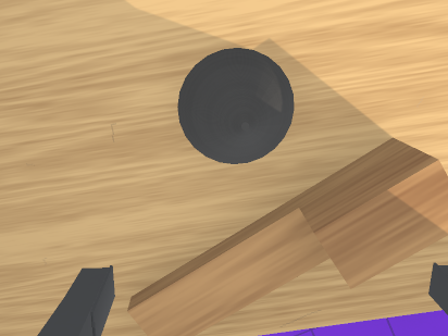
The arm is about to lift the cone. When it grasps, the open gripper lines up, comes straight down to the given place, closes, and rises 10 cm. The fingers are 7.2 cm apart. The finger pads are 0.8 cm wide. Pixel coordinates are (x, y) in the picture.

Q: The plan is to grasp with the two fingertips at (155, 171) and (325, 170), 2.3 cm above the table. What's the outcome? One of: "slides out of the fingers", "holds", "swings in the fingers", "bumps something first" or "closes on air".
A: closes on air
